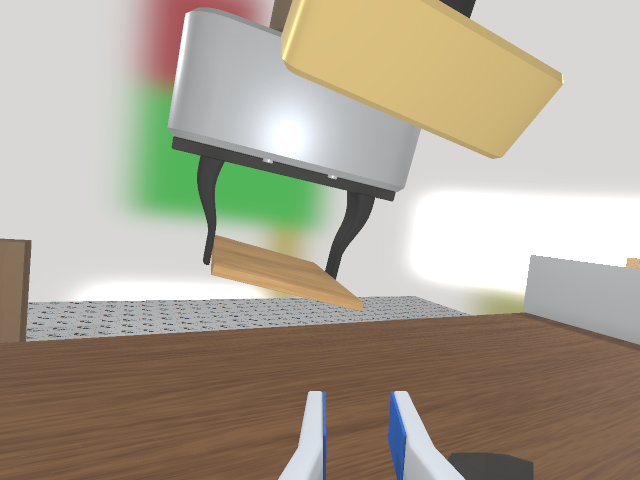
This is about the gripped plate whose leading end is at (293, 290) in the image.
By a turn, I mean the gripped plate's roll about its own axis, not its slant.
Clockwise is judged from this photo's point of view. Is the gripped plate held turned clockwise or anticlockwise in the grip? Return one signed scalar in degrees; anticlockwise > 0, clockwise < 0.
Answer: -6
